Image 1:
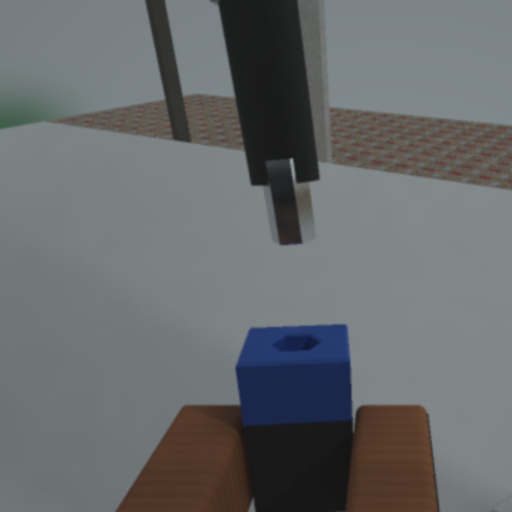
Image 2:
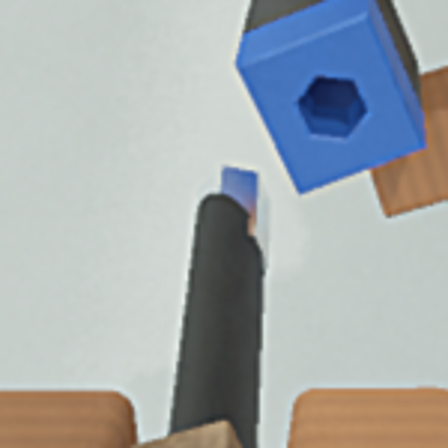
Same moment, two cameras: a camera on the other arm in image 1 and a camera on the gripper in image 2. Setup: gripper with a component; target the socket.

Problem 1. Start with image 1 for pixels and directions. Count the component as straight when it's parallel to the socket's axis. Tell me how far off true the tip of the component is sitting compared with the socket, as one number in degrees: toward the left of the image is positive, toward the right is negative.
-4°
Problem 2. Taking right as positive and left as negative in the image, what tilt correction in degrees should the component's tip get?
-4°
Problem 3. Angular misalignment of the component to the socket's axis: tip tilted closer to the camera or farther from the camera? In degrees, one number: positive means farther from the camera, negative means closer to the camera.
1
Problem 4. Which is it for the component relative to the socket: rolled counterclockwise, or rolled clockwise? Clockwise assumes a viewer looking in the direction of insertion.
clockwise
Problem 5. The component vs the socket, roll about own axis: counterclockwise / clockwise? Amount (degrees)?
clockwise, 6°
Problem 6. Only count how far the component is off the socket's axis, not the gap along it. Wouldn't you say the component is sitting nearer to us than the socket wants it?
No
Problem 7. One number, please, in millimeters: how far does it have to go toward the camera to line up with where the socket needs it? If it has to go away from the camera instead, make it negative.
+9 mm
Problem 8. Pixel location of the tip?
(294, 240)
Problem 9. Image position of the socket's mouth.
(296, 341)
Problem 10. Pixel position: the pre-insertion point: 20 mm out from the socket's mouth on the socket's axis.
(282, 183)
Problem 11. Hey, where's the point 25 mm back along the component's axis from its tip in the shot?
(261, 28)
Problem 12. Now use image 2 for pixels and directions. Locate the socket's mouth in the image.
(332, 108)
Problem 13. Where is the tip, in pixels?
(235, 194)
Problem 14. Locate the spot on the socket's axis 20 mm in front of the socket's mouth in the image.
(326, 204)
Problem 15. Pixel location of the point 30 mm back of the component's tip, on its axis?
(216, 414)
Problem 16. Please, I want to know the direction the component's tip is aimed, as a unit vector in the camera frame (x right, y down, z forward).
[-0.09, -0.57, 0.82]
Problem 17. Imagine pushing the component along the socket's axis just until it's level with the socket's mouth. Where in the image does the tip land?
(245, 139)
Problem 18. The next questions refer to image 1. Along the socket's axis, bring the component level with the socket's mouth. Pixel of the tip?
(300, 319)
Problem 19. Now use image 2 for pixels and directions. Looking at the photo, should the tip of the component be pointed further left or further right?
It should be pointed further right.
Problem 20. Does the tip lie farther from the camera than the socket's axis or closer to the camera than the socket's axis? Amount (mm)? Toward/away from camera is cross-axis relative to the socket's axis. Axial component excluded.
farther, 4 mm
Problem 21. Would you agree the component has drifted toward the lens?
No
